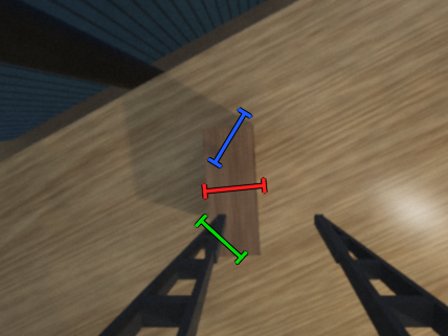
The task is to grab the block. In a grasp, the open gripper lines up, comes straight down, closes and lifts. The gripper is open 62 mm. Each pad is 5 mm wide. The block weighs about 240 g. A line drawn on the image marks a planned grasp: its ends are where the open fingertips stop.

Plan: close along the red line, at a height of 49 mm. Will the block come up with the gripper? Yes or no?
Yes
